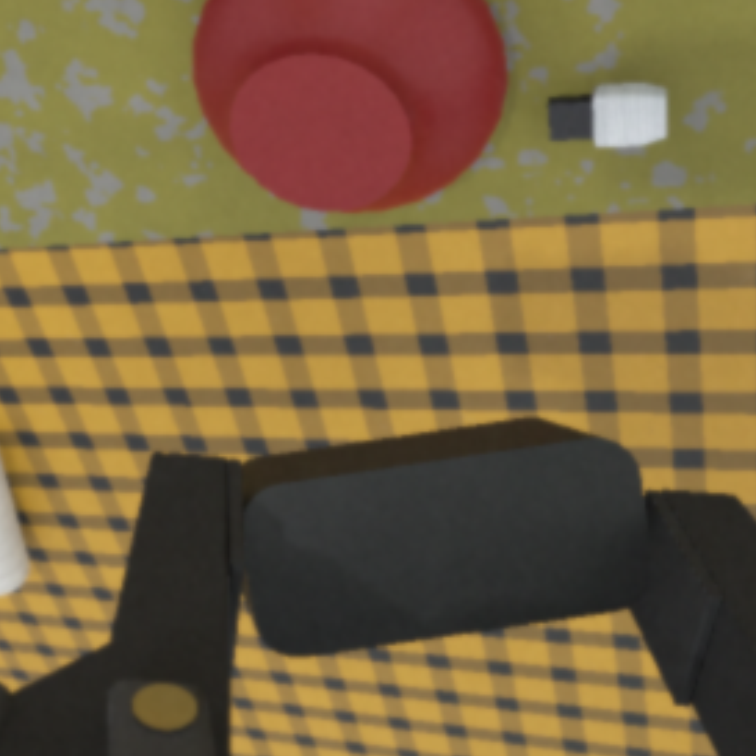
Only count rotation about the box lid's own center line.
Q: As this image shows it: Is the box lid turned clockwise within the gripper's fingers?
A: No
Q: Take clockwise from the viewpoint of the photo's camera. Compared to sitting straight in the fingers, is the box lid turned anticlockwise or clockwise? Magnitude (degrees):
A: Anticlockwise, 12 degrees
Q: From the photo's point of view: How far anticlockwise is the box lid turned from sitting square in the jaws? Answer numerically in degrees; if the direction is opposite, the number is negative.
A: 12
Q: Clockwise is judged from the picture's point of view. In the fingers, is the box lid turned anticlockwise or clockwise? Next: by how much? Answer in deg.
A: Anticlockwise, 12 degrees
